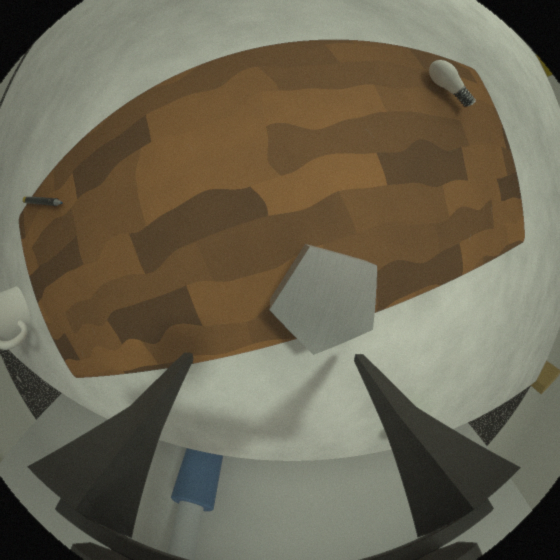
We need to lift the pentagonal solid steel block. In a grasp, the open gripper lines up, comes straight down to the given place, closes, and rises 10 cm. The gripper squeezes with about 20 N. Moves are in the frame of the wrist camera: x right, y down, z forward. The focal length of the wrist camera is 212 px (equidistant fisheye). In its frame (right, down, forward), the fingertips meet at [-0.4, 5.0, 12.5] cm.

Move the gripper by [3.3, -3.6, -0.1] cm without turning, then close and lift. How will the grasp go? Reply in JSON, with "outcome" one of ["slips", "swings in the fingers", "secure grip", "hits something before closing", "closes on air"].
{"outcome": "secure grip"}
